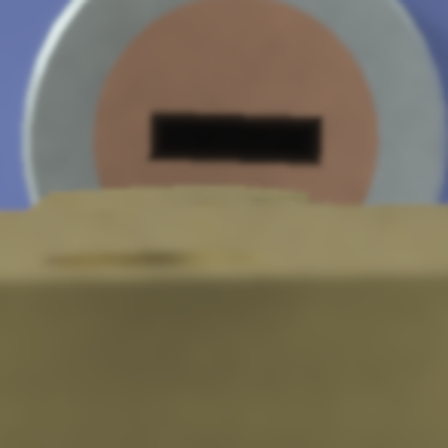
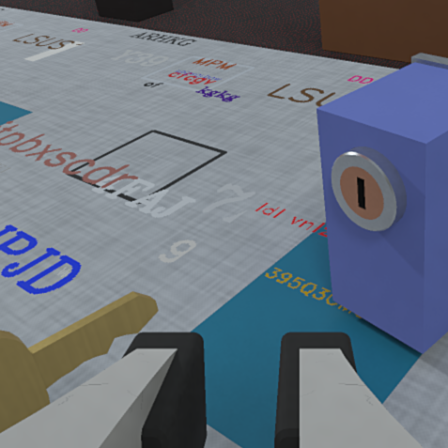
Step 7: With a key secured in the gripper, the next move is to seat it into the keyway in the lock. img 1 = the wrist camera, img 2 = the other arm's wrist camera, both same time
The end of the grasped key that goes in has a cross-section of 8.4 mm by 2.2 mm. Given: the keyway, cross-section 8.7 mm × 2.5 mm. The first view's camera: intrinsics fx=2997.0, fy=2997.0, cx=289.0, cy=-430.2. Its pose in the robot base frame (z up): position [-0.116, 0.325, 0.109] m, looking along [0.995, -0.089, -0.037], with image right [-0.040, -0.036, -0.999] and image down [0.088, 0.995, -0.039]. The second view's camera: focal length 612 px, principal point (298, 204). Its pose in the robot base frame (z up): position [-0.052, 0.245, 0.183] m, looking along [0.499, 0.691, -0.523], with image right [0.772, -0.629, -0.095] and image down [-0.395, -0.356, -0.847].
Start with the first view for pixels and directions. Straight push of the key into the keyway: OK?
No. Roll the key 3° clockwise, as seen from its rear end. Shift the key 3 mm right and 1 mm toward the top of the picture. Then guide it straight in.
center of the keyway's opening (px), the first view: (236, 138)
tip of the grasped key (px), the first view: (192, 221)
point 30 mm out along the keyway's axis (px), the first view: (254, 160)
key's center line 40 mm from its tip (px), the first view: (156, 345)
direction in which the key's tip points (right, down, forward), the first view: [-0.02, 0.16, 0.99]
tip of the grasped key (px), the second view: (154, 303)
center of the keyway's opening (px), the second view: (361, 193)
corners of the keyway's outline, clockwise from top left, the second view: (356, 176), (364, 179), (365, 209), (358, 206)
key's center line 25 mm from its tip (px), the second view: (28, 375)
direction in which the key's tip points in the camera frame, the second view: [0.73, -0.40, 0.56]
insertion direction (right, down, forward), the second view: [0.73, -0.42, 0.55]
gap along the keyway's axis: 58 mm
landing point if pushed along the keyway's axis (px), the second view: (358, 182)
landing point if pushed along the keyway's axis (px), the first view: (180, 155)
